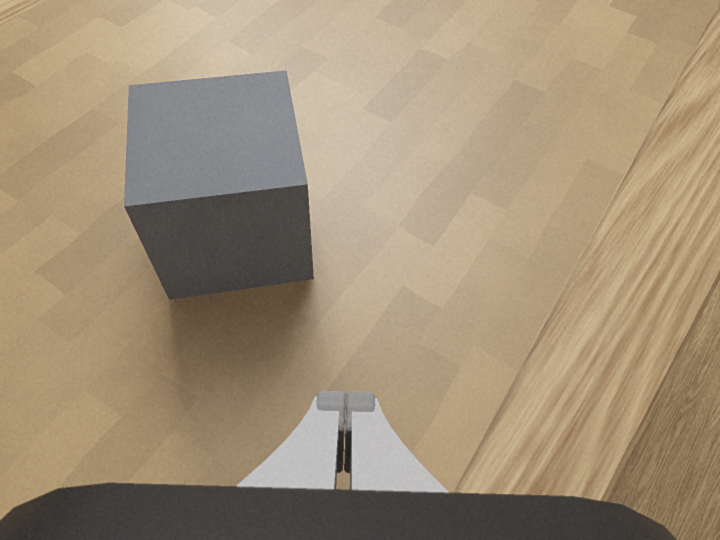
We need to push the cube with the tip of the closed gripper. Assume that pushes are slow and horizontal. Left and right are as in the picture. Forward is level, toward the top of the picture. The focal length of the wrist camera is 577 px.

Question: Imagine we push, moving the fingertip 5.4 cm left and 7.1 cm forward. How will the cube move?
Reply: It slides, and turns clockwise by about 25° (seen from above).
